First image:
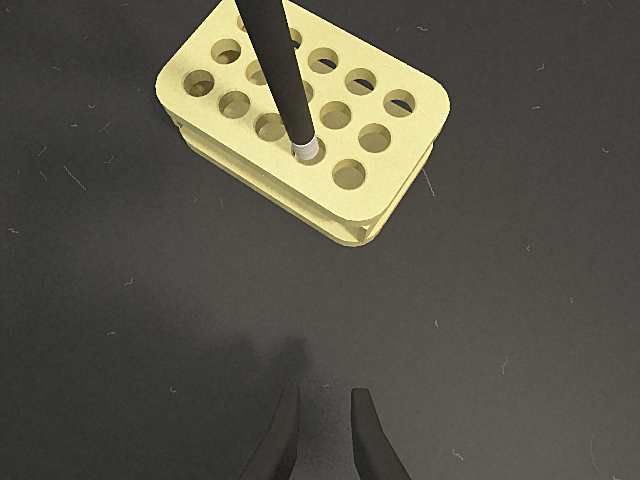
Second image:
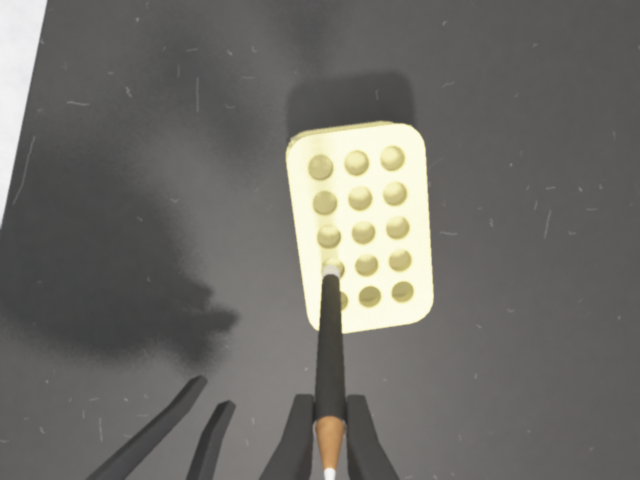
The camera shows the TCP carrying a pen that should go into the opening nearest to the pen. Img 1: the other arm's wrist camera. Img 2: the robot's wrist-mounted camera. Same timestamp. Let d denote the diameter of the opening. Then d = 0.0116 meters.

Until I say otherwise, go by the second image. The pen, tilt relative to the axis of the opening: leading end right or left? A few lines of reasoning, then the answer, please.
Leading end at (330, 272)
50 mm back along its center line: (330, 317)
If it were straight, that would be at (344, 318)
The difference has a component of 13.5 px left
At about 2.66 px/mm, that's 13.5 / 2.66 = 5.1 mm
Its rear end leans asin(5.1 / 50) = 6° that way, so its leading end points right
=> Right
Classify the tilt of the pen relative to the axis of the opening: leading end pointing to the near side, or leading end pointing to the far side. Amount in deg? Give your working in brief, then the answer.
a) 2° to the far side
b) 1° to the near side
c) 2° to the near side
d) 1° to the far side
Leading end at (330, 272)
50 mm back along its center line: (330, 317)
If it were straight, that would be at (344, 318)
The difference has a component of 4.7 px to the near side
At about 2.42 px/mm, that's 4.7 / 2.42 = 1.9 mm
Its rear end leans asin(1.9 / 50) = 2° that way, so its leading end points to the far side
=> a
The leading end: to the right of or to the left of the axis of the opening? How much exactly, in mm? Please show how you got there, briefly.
Leading end at (330, 272), opening at (333, 270)
Gap along the axis ≈ 2.2 mm
Pushed straight in, it lands at (330, 271)
Its miss has a component of 2.9 px left
Scale that way ≈ 2.08 px/mm
Offset = 2.9 / 2.08 = 1.4 mm
=> 1.4 mm left
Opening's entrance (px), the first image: (309, 149)
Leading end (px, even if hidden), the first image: (306, 149)
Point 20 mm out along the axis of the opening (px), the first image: (306, 118)
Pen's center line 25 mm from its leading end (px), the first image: (295, 115)
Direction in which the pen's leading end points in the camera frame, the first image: [0.11, 0.19, 0.98]
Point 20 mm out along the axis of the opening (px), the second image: (338, 286)
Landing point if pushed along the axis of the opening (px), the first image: (307, 152)
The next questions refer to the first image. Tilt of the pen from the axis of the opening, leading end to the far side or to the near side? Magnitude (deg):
4° to the far side
